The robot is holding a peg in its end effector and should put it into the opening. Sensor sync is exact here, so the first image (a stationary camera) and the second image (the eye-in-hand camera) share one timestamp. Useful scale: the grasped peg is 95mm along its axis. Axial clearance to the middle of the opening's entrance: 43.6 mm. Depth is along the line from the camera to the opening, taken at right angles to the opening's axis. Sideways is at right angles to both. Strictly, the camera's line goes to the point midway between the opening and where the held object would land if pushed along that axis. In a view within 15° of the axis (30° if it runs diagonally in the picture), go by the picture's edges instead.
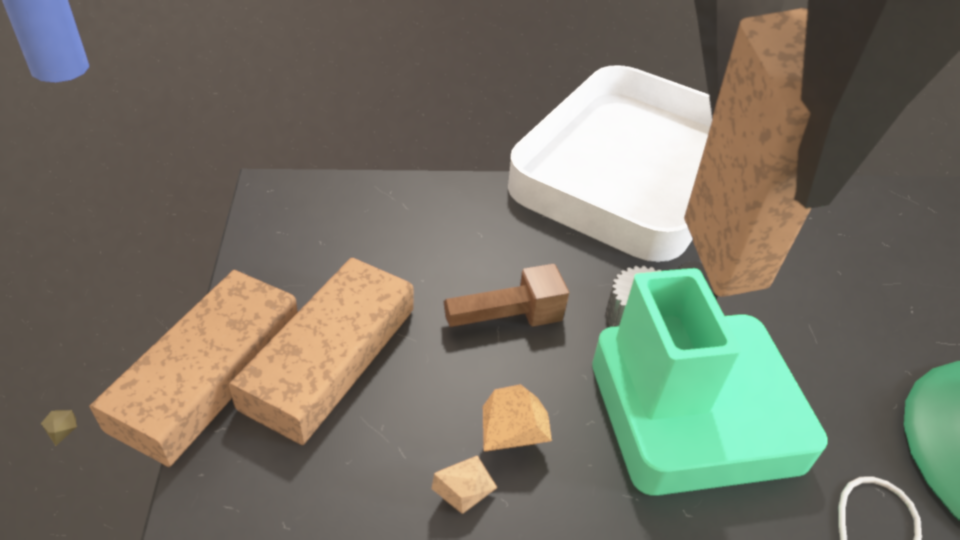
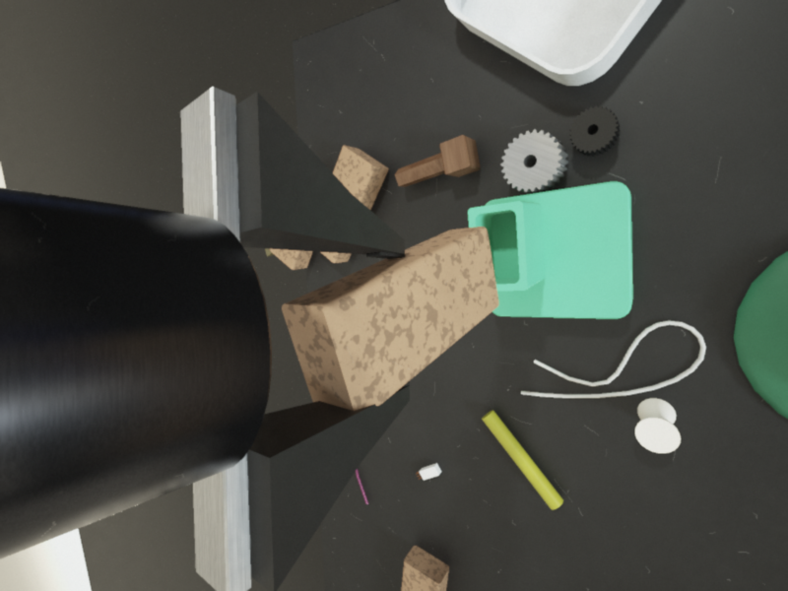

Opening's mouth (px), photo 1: (685, 311)
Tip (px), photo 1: (726, 249)
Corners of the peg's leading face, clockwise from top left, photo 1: (681, 214), (734, 204), (773, 286), (716, 297)
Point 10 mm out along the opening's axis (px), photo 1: (691, 295)
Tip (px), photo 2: (472, 268)
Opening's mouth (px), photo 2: (496, 248)
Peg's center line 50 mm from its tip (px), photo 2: (408, 308)
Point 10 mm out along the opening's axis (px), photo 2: (491, 249)
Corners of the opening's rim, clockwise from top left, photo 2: (474, 214), (515, 209), (519, 283), (479, 284)
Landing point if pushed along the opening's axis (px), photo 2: (501, 260)
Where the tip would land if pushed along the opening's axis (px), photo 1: (696, 322)
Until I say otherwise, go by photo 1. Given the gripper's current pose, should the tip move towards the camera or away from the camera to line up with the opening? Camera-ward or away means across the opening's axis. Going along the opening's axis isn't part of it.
Away
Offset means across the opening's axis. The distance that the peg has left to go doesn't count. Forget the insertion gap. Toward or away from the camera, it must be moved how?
Away from the camera
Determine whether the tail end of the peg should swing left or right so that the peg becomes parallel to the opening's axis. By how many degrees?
Right, 1°
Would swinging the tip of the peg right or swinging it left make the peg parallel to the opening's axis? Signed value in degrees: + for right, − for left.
-1
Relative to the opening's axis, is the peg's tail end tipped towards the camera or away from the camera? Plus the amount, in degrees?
Towards, 14°
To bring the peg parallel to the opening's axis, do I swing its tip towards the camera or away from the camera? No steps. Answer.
Towards
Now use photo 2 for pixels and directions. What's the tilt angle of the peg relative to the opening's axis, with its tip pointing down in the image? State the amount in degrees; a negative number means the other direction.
-9
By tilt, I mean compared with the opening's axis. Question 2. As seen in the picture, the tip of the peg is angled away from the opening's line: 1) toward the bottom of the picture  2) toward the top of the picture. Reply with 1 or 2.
2
